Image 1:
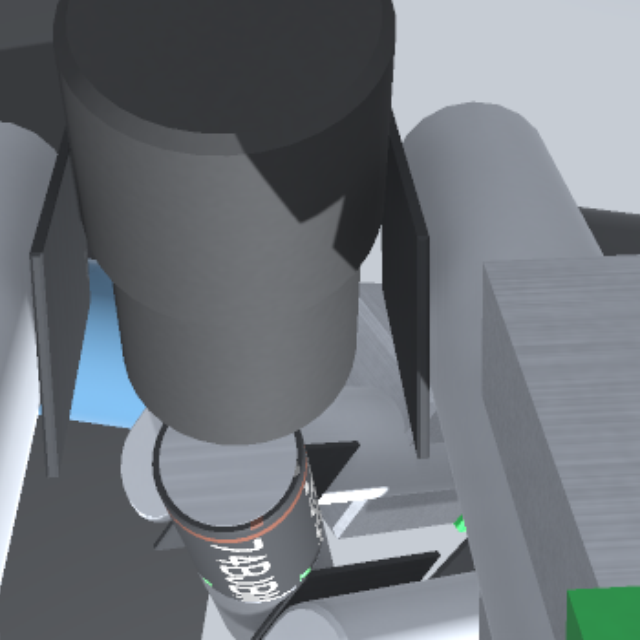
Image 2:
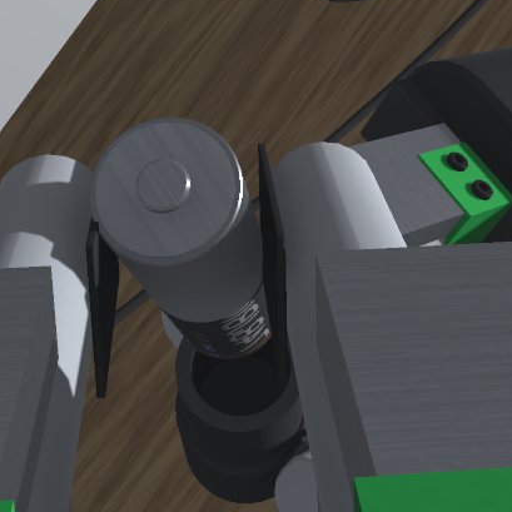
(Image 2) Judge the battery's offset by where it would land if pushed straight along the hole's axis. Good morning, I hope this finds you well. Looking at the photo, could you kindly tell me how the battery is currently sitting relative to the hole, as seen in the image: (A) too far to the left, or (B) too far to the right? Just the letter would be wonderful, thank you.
A
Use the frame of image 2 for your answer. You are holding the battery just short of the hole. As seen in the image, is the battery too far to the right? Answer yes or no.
No
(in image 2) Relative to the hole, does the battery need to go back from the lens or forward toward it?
Forward toward the lens, 1.4 mm.
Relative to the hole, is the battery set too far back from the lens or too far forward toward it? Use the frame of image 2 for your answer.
Too far back from the lens, 1.4 mm.
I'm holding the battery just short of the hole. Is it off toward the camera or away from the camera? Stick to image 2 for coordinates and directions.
It's off away from the camera.
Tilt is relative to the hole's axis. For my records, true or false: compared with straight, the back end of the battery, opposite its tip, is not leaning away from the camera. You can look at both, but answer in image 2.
True
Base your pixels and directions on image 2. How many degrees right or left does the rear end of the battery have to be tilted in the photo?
5° right.
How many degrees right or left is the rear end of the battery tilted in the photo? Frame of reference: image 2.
5° left.
